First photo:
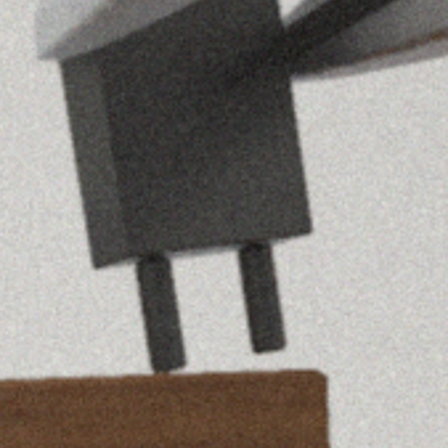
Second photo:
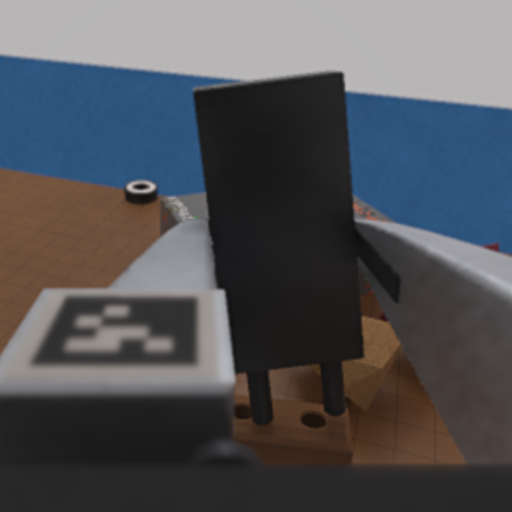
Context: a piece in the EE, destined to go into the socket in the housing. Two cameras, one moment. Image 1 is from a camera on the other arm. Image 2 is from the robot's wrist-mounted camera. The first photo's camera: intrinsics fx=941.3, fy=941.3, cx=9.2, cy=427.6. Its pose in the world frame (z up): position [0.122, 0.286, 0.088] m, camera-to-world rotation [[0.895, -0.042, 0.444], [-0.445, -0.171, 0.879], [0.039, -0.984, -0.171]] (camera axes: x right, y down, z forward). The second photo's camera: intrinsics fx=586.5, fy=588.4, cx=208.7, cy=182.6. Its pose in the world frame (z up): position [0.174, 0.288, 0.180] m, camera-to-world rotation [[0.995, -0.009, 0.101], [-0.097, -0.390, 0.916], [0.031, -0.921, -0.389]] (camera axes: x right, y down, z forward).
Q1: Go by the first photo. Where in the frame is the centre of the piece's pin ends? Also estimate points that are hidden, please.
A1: [221, 361]
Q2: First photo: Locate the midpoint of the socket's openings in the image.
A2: [182, 374]
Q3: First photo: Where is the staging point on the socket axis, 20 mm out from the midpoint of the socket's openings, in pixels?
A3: [177, 235]
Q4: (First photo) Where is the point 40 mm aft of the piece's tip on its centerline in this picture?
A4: [176, 79]
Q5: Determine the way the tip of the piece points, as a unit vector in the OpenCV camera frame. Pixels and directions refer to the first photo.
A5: [0.17, 0.98, 0.06]
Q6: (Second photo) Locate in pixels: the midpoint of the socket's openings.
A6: [277, 414]
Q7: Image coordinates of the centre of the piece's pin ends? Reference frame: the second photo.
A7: [298, 415]
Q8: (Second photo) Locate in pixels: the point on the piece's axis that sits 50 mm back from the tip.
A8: [278, 213]
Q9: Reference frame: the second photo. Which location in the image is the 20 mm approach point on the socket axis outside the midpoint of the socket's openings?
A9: [280, 338]
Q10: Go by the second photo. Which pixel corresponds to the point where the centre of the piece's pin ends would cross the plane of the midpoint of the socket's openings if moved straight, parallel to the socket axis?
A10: [298, 421]
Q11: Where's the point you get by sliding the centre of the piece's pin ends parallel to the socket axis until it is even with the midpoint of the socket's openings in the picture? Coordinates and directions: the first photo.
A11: [221, 373]
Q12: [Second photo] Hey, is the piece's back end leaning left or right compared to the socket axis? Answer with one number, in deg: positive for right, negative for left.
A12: -8
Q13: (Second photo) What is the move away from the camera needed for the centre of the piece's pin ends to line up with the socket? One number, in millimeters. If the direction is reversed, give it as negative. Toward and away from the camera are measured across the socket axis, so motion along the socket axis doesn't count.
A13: 2
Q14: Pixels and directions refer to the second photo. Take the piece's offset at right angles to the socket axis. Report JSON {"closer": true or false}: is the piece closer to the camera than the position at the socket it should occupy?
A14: {"closer": true}
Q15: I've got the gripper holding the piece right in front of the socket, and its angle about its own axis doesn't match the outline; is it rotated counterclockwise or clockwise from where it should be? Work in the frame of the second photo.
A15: It's rotated 11° counterclockwise from where it should be.
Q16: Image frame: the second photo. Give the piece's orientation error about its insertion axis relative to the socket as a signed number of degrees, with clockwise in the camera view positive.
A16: -11°
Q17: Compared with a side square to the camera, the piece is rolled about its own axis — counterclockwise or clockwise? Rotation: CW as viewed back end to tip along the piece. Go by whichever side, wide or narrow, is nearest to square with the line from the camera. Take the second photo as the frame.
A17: counterclockwise
